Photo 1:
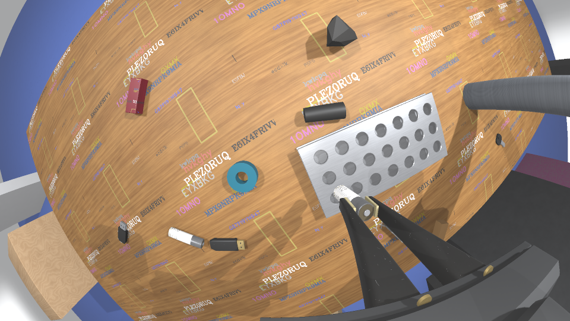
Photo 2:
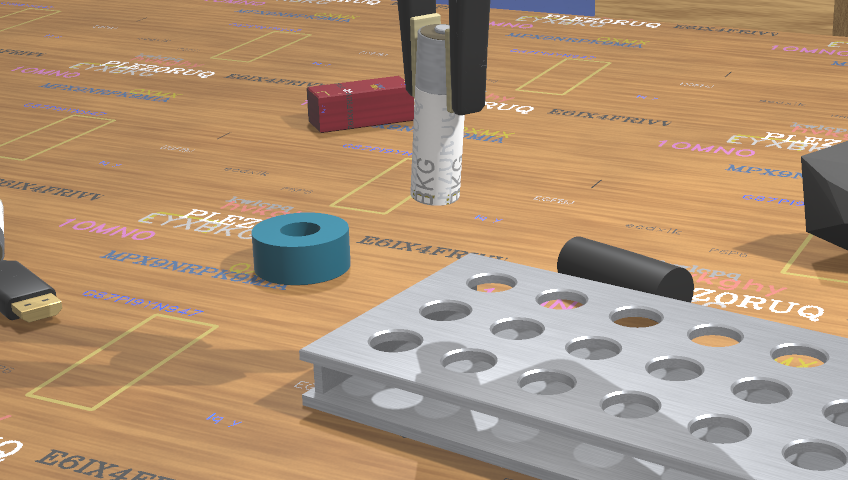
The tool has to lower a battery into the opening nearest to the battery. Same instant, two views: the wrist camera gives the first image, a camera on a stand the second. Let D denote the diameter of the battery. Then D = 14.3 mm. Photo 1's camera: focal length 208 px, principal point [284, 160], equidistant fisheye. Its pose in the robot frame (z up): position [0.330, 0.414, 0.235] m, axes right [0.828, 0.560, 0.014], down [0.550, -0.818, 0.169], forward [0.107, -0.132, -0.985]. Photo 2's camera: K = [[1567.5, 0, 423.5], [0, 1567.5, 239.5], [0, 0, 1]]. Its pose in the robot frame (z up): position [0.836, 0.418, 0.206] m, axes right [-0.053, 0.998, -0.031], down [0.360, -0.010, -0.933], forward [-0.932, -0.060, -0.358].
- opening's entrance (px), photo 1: [329, 178]
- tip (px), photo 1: [340, 192]
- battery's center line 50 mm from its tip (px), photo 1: [366, 212]
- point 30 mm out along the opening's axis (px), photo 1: [336, 186]
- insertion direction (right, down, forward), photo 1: [-0.01, -0.17, 0.99]
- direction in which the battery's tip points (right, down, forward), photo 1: [-0.14, -0.16, 0.98]
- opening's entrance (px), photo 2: [445, 310]
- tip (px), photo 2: [434, 195]
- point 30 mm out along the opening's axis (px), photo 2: [442, 216]
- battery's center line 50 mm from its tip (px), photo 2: [443, 31]
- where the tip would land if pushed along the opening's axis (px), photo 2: [438, 315]
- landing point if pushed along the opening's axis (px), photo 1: [331, 181]
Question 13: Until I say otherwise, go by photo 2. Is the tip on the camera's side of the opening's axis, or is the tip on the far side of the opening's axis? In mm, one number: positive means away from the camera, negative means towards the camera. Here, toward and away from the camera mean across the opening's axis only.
-3.8
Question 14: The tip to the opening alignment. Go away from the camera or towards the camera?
away
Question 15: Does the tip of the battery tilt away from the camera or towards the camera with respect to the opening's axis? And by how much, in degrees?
away, 6°
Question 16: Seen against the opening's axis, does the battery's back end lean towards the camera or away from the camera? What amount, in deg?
towards, 6°
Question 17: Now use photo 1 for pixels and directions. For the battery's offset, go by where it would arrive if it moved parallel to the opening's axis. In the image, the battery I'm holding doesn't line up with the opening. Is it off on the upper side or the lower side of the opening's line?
lower
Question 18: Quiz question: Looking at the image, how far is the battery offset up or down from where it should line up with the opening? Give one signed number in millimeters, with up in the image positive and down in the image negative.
-3.8 mm
